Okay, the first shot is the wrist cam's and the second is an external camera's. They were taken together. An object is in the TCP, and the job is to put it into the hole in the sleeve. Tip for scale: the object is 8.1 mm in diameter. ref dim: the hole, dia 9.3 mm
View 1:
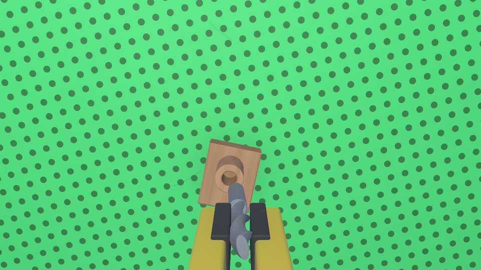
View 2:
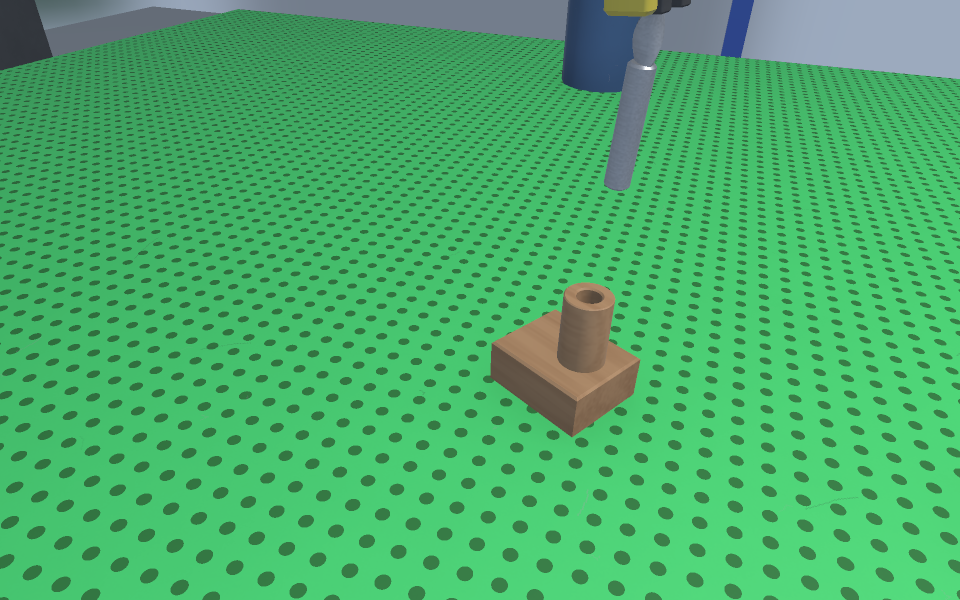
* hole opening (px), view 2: (589, 295)
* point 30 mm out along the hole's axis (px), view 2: (599, 219)
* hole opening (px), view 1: (229, 178)
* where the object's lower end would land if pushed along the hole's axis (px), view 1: (236, 169)
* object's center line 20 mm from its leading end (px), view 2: (629, 123)

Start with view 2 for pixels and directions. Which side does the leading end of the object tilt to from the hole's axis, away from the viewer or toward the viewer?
away

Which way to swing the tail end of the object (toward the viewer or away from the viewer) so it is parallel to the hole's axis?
away
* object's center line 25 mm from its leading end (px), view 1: (237, 201)
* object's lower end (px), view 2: (616, 185)

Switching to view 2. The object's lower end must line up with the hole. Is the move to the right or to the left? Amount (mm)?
3.6 mm left

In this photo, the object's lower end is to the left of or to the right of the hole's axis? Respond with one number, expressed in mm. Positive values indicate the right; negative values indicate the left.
3.6

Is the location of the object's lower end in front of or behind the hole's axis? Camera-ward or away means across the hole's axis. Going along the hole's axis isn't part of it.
in front

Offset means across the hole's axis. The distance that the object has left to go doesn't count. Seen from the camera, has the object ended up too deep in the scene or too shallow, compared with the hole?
Too shallow
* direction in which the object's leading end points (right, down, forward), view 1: [-0.04, -0.07, 1.00]
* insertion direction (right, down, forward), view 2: [-0.02, 0.83, 0.55]
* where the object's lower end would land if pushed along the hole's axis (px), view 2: (598, 307)
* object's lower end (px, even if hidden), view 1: (235, 190)

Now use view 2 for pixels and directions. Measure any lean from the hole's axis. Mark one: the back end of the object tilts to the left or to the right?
right
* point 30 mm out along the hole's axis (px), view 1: (227, 193)

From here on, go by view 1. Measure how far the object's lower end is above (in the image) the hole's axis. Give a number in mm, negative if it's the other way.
6.1
